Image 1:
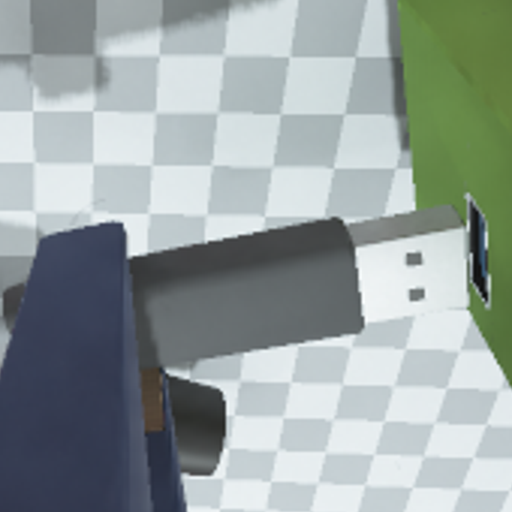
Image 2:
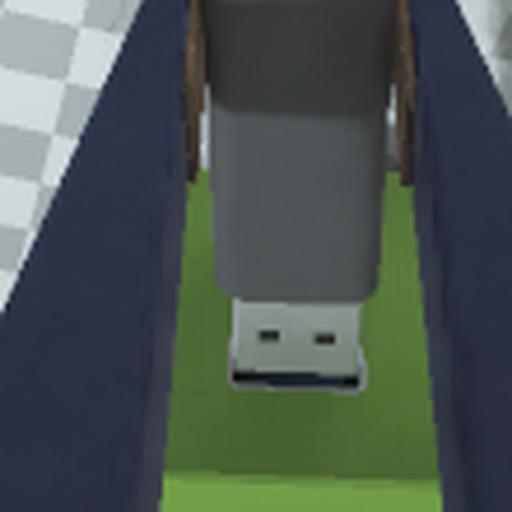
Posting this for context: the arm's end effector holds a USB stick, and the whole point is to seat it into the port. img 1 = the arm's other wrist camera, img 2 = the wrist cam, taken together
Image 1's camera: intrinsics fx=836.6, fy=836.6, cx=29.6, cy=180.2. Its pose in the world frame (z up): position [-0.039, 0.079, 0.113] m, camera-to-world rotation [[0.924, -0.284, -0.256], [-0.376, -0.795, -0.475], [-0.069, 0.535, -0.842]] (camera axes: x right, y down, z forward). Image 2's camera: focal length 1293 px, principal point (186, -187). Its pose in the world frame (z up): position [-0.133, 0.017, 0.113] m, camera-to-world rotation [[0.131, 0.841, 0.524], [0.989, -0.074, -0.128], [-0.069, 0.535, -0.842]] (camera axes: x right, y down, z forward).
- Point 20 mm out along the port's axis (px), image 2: (295, 227)
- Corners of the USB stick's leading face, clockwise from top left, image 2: (235, 331), (356, 335), (358, 376), (234, 371)
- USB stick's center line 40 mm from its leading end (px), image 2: (298, 49)
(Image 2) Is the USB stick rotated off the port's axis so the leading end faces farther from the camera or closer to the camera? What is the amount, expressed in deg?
0 deg
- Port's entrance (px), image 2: (295, 363)
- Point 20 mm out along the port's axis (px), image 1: (298, 284)
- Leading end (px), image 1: (461, 255)
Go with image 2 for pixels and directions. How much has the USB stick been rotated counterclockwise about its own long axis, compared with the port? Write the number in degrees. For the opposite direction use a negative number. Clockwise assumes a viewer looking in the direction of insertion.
0
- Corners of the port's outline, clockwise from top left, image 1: (467, 194), (485, 220), (488, 306), (471, 278)
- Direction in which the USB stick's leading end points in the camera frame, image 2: [0.04, 0.84, 0.53]
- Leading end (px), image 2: (296, 353)
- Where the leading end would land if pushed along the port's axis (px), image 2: (296, 365)
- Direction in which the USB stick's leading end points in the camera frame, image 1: [0.95, -0.21, -0.21]
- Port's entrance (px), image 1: (478, 251)
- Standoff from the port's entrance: 1.8 mm
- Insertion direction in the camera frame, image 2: [0.05, 0.84, 0.53]
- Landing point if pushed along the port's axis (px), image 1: (478, 252)
